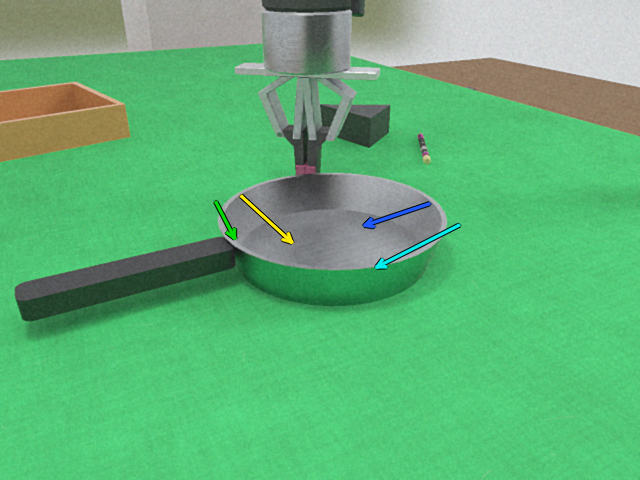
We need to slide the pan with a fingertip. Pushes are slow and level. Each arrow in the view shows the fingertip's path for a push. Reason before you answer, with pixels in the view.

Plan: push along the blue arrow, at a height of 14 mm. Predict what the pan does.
Center of mass: (320, 242)
Path: (429, 203) to (364, 225)
Looking along the push, its line passes 2 mm left of the center of mass.
That leaves almost no lever to turn it.
Answer: It slides along with almost no turn.
